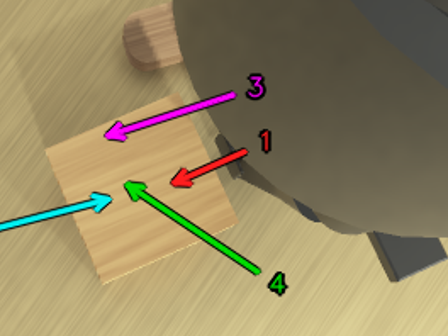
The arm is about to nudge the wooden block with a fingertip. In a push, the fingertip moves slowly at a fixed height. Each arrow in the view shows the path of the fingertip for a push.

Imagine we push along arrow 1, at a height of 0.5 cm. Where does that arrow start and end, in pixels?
From (244, 151) to (174, 182)

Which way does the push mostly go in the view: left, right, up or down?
left

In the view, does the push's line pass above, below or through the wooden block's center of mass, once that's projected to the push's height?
Through it

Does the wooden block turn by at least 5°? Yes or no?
No
